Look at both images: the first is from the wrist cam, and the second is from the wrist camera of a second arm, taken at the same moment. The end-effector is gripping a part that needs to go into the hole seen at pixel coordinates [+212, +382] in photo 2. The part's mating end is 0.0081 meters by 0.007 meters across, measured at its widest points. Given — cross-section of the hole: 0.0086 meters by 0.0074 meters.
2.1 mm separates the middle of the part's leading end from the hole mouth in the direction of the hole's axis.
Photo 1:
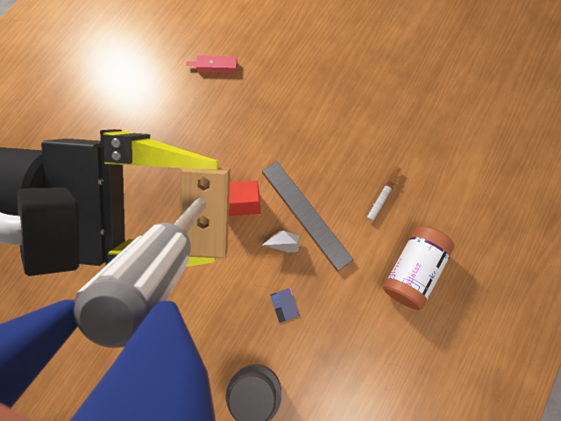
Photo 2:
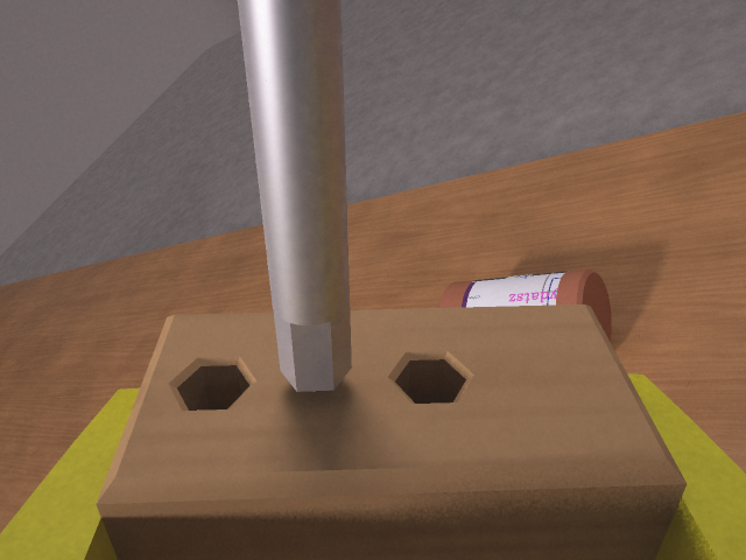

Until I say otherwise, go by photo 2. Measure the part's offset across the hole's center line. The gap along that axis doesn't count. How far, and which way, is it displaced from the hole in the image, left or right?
11.8 mm right
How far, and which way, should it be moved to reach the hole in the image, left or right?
11.8 mm left
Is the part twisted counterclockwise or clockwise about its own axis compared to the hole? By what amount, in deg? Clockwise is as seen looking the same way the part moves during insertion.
1 degree counterclockwise
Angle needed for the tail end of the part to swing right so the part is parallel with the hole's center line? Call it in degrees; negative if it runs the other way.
0
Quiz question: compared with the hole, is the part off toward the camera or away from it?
Toward it
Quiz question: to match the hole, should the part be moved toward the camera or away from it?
Away from it
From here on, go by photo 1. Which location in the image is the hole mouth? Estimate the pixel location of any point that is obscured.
(203, 184)
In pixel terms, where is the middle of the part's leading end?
(200, 203)
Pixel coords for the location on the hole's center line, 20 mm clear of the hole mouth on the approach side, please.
(197, 190)
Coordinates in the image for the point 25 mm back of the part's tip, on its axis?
(193, 213)
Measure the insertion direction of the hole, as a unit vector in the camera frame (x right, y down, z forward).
[-0.01, -0.24, 0.97]
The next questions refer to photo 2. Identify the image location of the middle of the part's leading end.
(316, 372)
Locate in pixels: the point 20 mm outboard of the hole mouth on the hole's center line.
(183, 234)
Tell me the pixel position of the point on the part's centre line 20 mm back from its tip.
(305, 218)
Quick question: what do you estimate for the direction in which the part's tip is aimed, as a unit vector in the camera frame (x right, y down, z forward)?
[0.00, 0.83, 0.56]
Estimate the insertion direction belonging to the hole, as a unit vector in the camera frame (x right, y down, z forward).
[0.00, 0.83, 0.56]
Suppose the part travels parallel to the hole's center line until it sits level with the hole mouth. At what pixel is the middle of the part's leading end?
(317, 386)
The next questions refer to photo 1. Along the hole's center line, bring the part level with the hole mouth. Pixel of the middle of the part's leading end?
(201, 202)
